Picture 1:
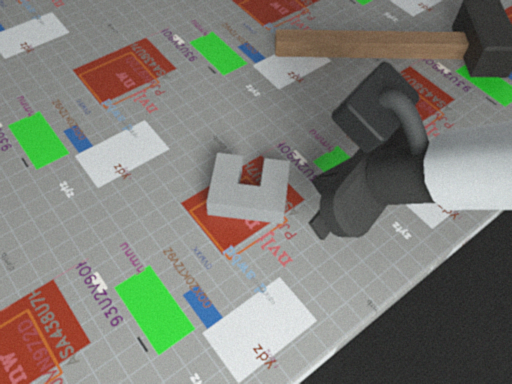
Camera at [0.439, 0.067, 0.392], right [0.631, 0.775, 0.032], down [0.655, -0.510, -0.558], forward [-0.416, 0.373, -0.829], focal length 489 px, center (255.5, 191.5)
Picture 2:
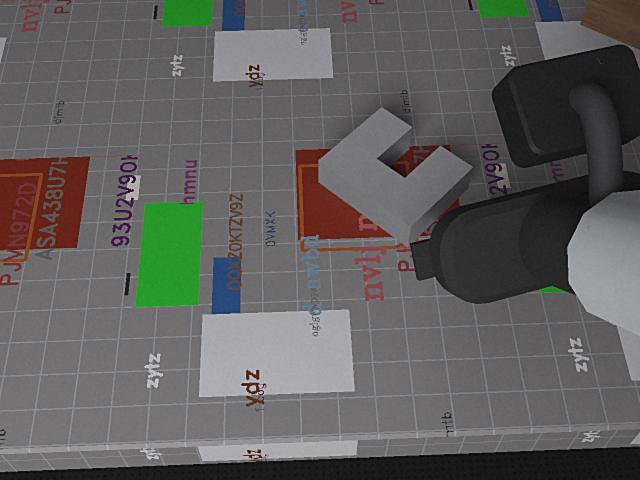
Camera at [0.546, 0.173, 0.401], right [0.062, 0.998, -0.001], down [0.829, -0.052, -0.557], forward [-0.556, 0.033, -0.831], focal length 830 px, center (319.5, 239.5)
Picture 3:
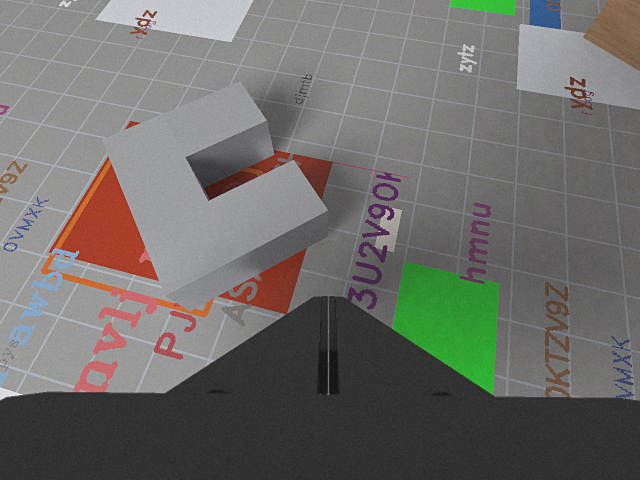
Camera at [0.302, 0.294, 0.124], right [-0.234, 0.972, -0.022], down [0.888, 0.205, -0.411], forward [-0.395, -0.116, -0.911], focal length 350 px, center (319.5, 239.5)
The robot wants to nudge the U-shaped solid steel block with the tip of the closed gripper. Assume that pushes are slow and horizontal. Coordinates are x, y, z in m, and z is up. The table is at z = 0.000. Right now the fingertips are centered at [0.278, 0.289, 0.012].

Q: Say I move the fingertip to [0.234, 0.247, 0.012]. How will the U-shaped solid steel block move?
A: It slides, and turns counterclockwise by about 20° (seen from above).

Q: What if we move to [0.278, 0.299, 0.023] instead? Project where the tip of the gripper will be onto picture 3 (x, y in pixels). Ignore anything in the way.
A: [363, 314]

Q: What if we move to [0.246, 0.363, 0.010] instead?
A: [564, 273]

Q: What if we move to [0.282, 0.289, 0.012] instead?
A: [325, 325]

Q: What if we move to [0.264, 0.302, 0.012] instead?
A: [375, 284]

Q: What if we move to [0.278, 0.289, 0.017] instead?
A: [327, 310]
